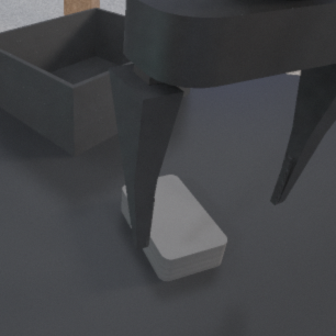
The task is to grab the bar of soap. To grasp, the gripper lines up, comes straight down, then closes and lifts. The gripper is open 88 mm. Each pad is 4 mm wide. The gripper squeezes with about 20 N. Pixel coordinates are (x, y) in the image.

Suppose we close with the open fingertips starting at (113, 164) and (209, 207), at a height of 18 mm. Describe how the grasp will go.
It slips out as the fingers close.
